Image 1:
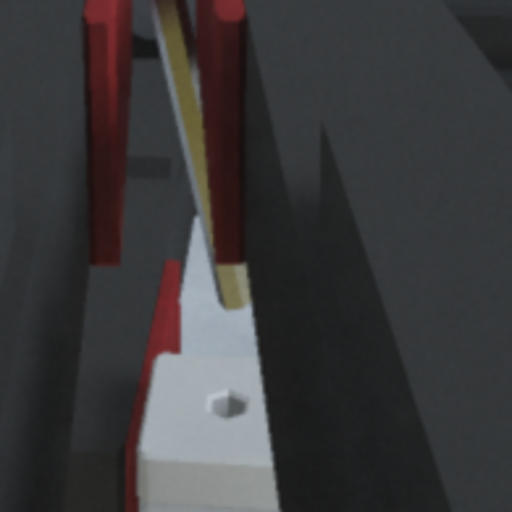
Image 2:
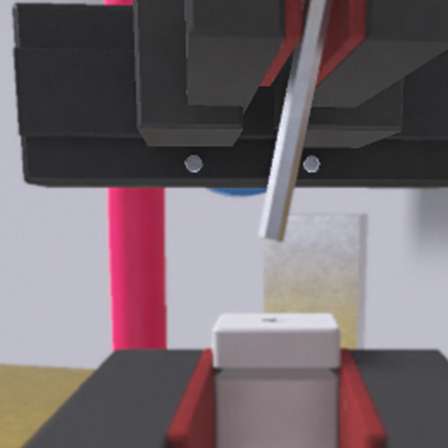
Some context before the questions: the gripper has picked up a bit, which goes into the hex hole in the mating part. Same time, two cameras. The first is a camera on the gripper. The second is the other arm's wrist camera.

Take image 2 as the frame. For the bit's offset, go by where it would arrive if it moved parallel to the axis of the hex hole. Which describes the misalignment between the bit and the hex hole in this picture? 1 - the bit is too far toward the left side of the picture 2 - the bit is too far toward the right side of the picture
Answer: 1
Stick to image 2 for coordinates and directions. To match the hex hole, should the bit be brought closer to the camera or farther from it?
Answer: Farther
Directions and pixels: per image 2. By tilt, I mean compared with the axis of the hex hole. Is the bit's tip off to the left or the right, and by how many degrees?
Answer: The left, 12°
